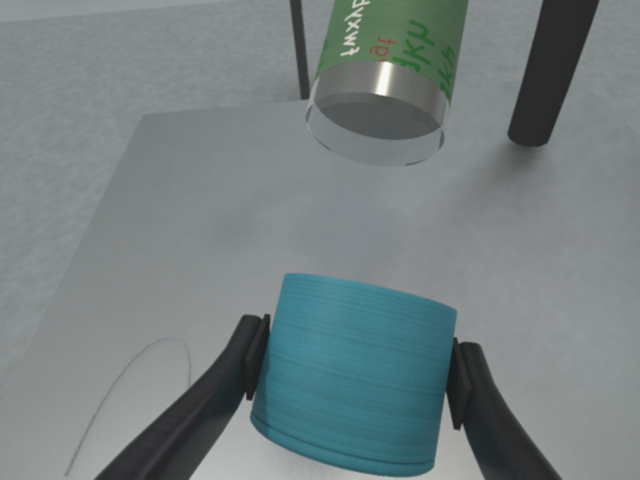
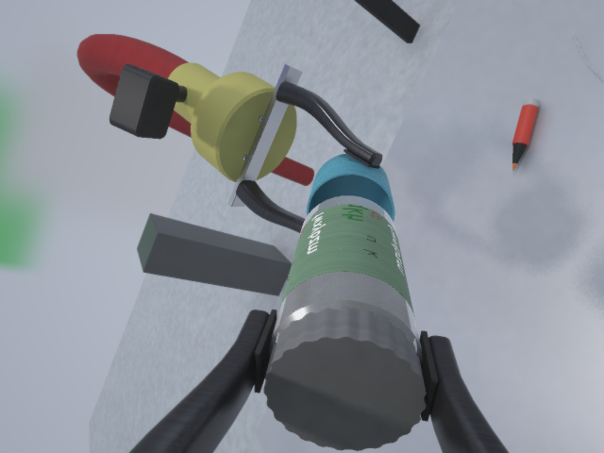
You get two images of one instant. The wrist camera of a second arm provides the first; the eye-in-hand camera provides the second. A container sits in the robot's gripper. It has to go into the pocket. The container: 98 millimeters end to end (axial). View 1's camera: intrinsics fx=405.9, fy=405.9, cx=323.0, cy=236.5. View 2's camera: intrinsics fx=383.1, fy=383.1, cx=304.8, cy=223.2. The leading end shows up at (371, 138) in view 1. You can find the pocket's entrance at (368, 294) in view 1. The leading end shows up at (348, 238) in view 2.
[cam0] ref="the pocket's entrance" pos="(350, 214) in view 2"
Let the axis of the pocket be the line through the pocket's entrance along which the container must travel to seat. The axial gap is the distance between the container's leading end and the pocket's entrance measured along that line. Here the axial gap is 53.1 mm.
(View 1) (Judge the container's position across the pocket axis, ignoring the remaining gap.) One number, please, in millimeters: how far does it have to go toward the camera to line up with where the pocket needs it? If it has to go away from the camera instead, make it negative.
-5.4 mm
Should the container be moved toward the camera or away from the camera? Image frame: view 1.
away from the camera
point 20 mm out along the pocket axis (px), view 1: (379, 237)
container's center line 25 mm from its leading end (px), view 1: (385, 76)
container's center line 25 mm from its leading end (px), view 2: (347, 263)
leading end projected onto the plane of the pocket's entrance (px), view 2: (349, 199)
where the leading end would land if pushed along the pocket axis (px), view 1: (339, 286)
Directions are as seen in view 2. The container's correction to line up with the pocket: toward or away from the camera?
Away
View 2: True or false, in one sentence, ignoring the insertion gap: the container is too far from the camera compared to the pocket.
False, it is not too far from the camera.
